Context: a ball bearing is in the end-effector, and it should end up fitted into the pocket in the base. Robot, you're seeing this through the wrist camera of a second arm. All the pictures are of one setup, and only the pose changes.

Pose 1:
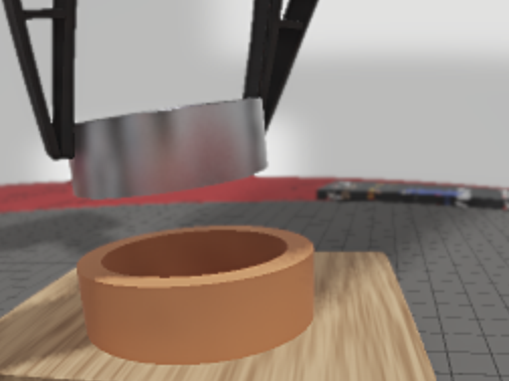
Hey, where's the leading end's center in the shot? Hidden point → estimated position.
(170,176)
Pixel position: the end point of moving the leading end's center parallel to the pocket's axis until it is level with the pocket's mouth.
(177,254)
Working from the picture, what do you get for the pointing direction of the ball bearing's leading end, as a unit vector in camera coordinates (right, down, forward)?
[0.11, 0.91, 0.39]
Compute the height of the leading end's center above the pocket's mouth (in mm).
19 mm

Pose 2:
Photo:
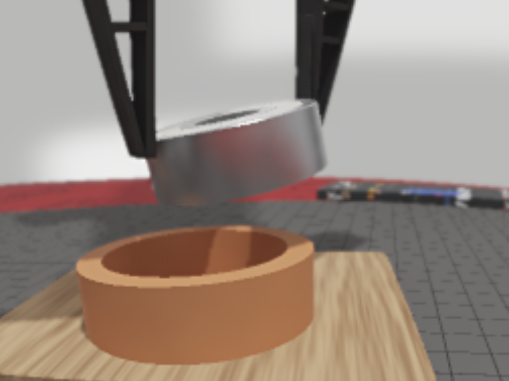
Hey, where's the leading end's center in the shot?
(240,176)
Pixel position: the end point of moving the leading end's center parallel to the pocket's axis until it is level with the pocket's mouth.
(244,237)
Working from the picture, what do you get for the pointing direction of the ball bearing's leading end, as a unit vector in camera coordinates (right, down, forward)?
[0.22, 0.87, 0.43]
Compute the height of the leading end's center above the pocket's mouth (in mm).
16 mm

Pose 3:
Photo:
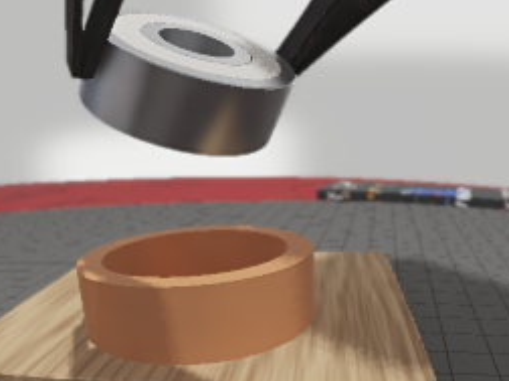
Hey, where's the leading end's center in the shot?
(177,105)
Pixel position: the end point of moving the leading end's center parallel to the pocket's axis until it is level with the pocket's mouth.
(189,253)
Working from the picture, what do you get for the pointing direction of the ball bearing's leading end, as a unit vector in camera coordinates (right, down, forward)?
[-0.31, 0.68, 0.66]
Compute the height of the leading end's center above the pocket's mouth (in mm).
35 mm

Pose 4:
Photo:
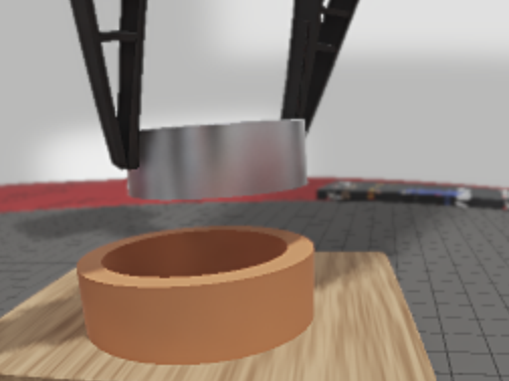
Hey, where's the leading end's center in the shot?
(217,185)
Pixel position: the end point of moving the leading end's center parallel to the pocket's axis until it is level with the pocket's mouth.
(221,241)
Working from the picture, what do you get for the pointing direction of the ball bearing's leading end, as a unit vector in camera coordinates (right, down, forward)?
[0.06, 0.94, 0.34]
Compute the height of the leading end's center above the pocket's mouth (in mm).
14 mm

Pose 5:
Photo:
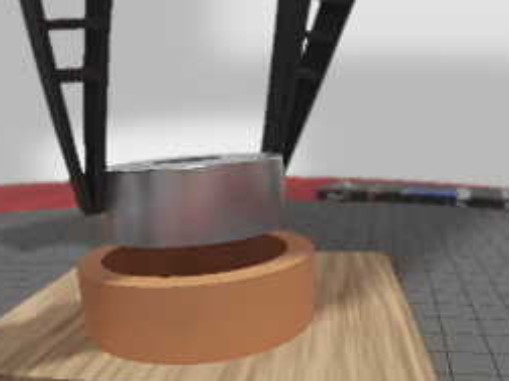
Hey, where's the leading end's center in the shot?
(192,224)
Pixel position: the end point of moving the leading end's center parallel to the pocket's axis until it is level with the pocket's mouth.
(194,249)
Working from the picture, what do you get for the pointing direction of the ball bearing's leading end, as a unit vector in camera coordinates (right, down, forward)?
[0.06, 0.94, 0.34]
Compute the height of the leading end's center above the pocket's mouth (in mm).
6 mm
